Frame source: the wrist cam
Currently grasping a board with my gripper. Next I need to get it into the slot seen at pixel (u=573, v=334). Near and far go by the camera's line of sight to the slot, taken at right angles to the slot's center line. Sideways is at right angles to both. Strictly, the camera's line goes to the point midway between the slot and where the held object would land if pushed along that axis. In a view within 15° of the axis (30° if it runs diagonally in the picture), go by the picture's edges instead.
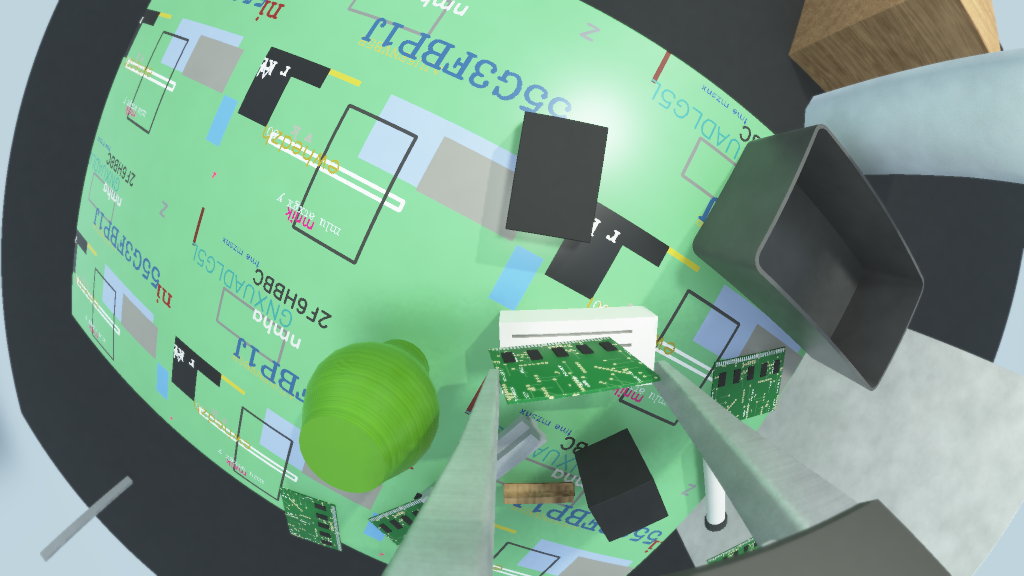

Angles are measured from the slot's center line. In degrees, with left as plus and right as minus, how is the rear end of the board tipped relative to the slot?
-9°
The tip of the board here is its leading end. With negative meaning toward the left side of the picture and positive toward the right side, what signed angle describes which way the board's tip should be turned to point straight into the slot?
+9°
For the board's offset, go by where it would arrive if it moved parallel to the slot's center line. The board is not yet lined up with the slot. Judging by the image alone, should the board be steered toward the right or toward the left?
Toward the right
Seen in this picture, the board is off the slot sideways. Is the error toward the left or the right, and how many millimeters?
Toward the left, 14.0 mm
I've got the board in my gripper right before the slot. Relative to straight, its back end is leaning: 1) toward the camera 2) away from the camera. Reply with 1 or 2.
2
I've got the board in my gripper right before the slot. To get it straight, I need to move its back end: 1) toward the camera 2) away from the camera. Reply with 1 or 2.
1
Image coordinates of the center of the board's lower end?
(551, 343)
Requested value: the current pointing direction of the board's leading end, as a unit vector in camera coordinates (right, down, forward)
[-0.20, -0.19, 0.96]
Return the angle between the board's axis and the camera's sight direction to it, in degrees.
27
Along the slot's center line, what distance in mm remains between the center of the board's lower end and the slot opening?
6.6 mm
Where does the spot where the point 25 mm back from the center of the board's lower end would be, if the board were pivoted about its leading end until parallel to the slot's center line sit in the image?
(556, 360)
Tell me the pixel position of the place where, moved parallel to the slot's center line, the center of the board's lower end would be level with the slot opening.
(550, 340)
